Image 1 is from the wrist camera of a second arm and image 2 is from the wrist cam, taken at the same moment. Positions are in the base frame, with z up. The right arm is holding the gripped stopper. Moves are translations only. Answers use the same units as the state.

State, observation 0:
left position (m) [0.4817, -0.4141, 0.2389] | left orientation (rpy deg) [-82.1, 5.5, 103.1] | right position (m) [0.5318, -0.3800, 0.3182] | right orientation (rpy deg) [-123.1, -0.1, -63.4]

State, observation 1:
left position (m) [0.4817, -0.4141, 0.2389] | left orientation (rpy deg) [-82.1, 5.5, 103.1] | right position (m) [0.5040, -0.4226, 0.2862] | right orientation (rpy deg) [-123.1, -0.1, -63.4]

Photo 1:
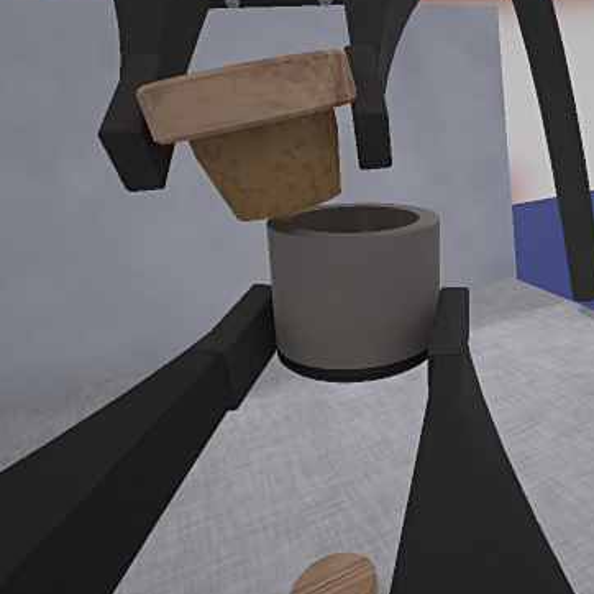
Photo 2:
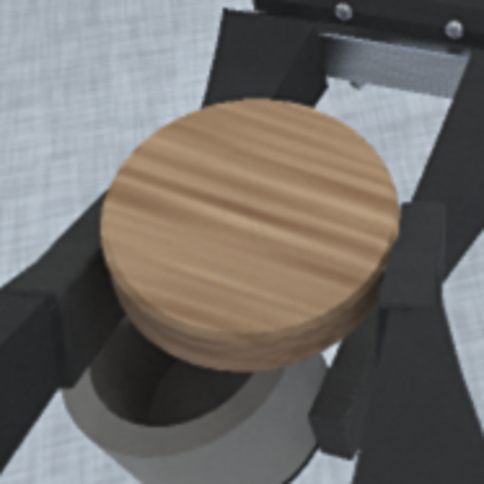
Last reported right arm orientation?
[-123.1, -0.1, -63.4]
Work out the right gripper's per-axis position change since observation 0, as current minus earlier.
[-0.0278, -0.0426, -0.0320]
